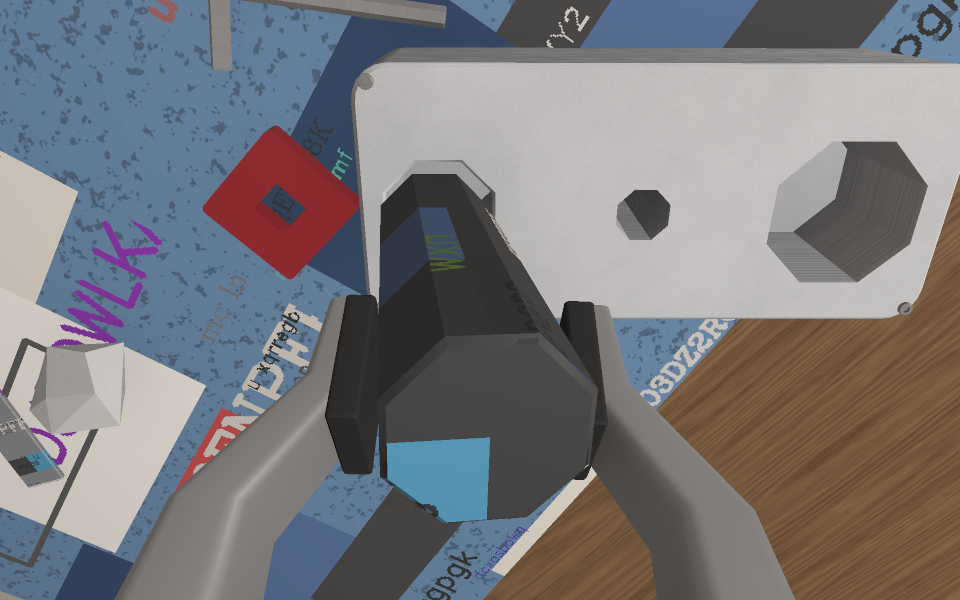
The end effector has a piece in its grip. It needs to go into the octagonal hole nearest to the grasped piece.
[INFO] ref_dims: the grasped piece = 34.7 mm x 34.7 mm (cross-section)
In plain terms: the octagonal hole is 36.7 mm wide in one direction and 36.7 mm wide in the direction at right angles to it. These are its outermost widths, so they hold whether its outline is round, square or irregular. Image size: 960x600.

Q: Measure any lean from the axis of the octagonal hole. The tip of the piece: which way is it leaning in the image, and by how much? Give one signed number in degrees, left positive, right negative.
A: 7°
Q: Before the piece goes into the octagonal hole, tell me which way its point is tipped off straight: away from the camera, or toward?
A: Away
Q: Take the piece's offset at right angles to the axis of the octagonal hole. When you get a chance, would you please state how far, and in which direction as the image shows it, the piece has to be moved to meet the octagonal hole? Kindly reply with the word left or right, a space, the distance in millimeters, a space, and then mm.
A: right 1.3 mm
